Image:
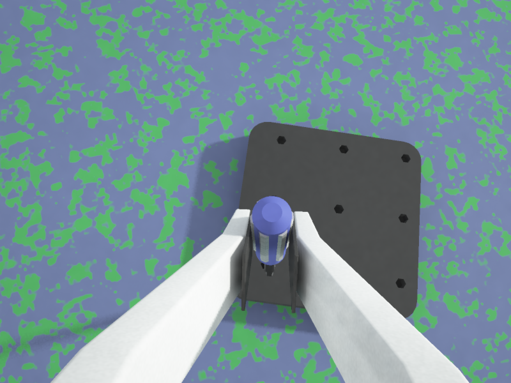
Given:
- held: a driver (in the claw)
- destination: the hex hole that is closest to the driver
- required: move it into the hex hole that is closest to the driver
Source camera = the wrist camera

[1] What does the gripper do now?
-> Swing the driver's rear end 5 deg right and 3 deg down in the image, pivoting on its leading end. Roll it 5 deg clockwise, as seen from its rear end. Move the driver 0.9 mm left and 5.1 mm up in the image. Then push it straight in.
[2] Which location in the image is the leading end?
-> (269, 272)
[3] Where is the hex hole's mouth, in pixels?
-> (265, 264)
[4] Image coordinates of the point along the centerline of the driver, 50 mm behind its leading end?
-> (270, 250)
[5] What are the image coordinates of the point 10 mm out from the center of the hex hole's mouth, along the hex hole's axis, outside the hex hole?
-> (267, 261)
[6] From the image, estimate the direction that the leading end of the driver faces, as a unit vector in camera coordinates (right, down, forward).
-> [0.02, 0.33, 0.94]
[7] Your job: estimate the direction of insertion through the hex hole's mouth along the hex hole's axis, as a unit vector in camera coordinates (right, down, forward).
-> [-0.06, 0.28, 0.96]
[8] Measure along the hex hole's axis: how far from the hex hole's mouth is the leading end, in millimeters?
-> Hard to tell when looking along the axis: probably 0 to 23 mm. A side view would settle it.
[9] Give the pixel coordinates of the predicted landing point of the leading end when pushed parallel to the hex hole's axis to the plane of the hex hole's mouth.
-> (267, 274)
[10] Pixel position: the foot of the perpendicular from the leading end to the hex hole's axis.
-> (267, 261)
